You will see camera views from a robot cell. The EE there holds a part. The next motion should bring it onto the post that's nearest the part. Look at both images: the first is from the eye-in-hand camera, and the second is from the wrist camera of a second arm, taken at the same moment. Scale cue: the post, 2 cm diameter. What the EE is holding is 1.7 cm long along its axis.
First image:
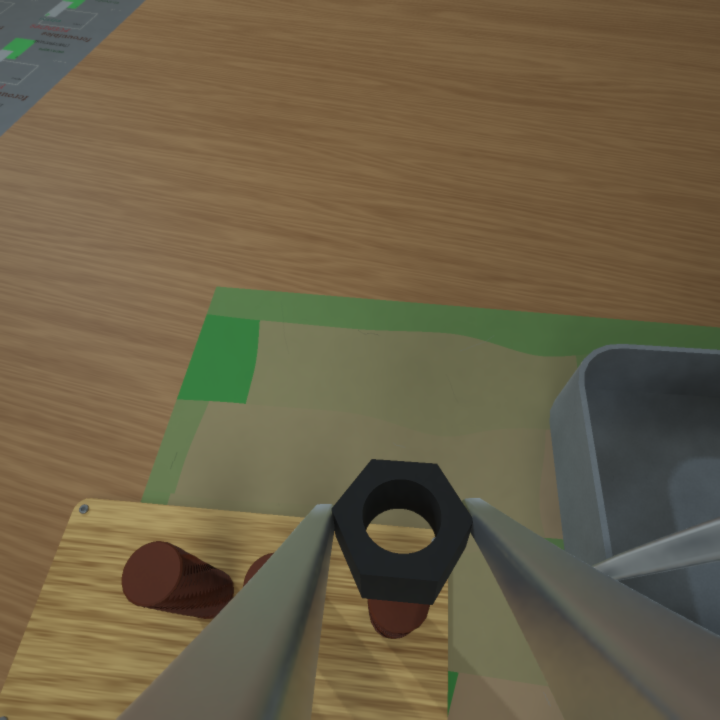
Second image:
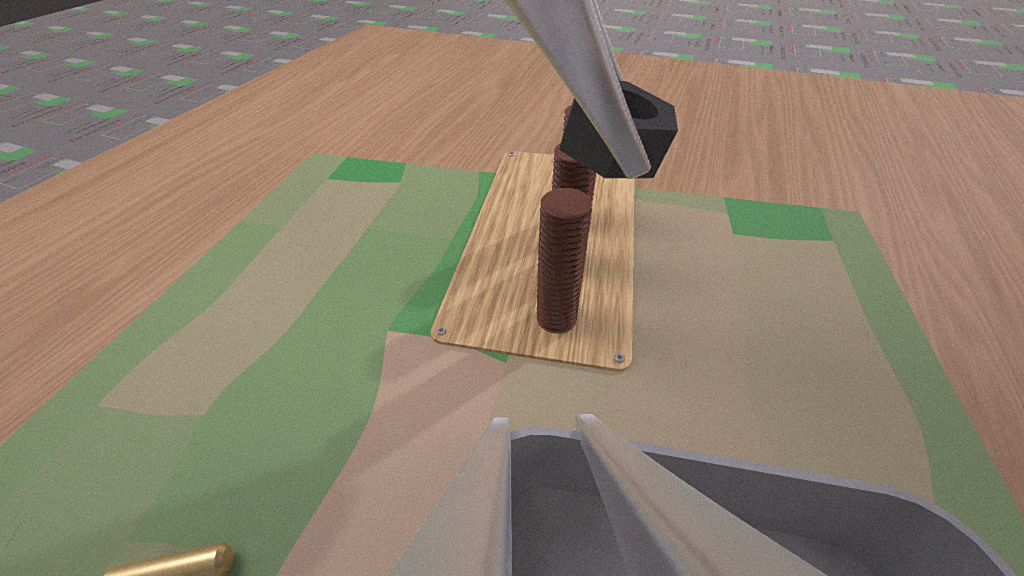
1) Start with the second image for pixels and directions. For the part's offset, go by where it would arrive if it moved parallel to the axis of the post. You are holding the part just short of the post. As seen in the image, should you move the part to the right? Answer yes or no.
No
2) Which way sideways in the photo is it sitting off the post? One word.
right
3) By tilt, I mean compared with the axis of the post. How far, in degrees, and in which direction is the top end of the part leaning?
13.0° to the right
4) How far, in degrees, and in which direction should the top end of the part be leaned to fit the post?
13.0° to the left
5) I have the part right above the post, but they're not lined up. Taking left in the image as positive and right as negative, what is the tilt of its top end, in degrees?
-13.0°
